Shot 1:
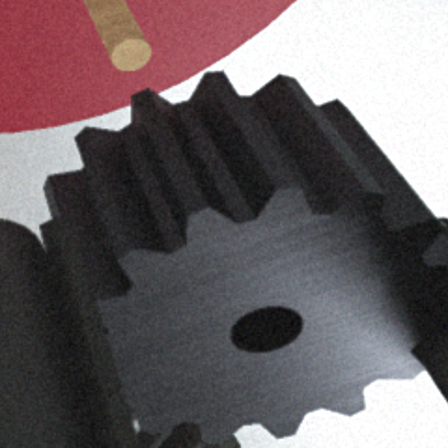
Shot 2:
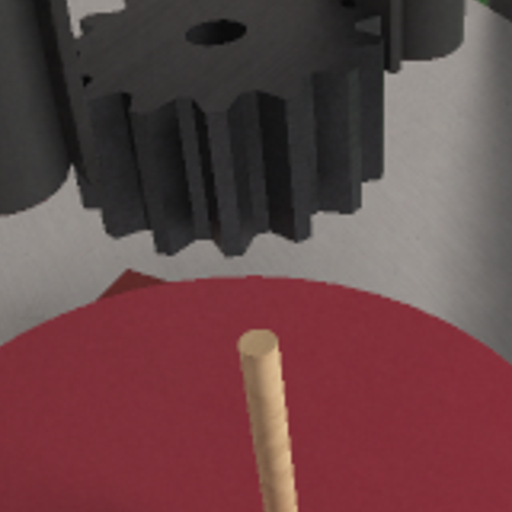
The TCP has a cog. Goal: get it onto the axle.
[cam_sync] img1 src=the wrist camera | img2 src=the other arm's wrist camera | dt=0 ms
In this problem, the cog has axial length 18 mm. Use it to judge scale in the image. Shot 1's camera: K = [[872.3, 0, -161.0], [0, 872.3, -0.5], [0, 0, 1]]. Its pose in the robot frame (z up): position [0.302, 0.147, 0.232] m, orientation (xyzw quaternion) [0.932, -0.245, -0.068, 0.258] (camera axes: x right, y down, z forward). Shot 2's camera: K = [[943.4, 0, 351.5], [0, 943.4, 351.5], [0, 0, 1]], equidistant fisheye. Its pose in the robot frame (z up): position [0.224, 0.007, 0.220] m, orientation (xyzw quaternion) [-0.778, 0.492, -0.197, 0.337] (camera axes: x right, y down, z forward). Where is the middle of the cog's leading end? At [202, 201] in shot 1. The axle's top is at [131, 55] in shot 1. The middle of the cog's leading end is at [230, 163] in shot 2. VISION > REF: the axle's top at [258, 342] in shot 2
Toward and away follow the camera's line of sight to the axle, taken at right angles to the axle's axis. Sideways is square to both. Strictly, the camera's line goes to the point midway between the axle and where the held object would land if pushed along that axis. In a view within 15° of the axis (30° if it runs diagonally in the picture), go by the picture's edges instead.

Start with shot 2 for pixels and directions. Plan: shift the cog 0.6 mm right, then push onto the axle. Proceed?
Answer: Yes. It's already straight, so go ahead.
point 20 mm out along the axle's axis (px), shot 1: [177, 146]
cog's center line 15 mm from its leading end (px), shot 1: [255, 308]
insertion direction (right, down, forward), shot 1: [0.00, -0.51, 0.86]
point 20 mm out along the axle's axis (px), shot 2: [243, 228]
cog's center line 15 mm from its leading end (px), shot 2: [218, 52]
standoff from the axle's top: 30.1 mm
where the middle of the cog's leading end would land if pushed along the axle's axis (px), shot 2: [253, 342]
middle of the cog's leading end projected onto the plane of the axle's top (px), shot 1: [127, 53]

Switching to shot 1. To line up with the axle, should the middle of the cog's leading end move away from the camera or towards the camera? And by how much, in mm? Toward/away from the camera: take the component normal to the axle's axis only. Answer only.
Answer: away, 0.6 mm
